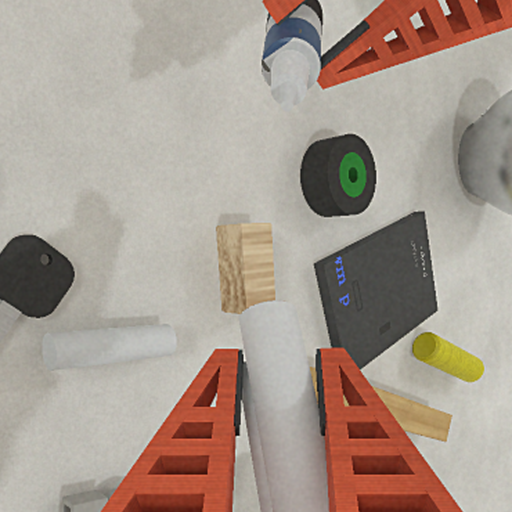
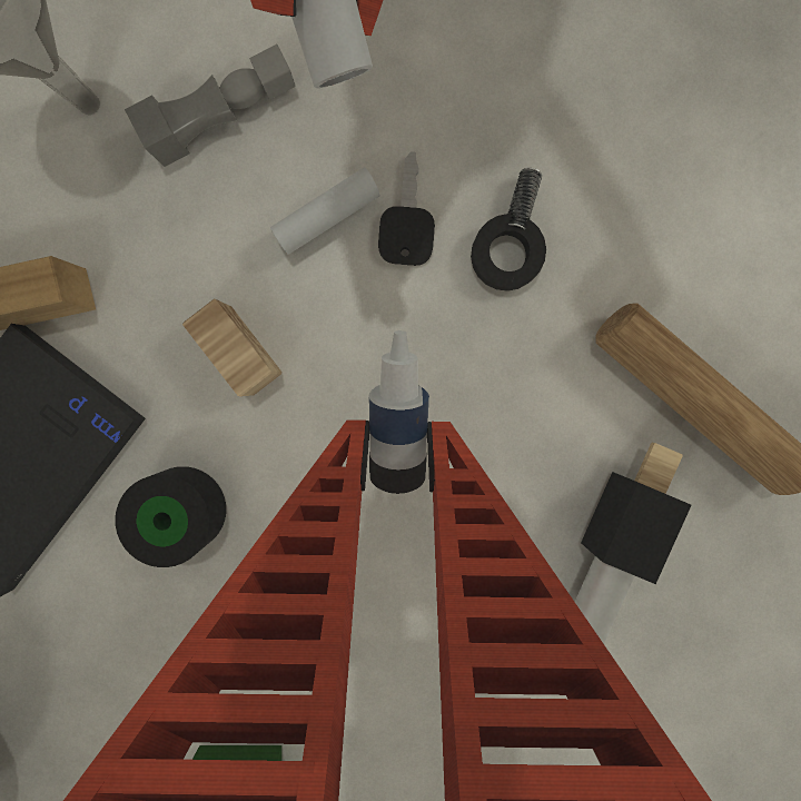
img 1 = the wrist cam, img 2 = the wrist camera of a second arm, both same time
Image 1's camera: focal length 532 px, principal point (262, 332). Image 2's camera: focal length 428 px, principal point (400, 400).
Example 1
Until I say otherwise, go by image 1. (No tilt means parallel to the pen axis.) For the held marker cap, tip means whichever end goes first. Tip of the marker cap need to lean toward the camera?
No
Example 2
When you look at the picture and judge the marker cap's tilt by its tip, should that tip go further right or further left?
The tip should go further right.
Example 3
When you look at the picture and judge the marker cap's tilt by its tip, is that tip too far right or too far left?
The tip is too far left.
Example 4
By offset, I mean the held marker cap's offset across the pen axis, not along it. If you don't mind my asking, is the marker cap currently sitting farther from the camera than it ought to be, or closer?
farther
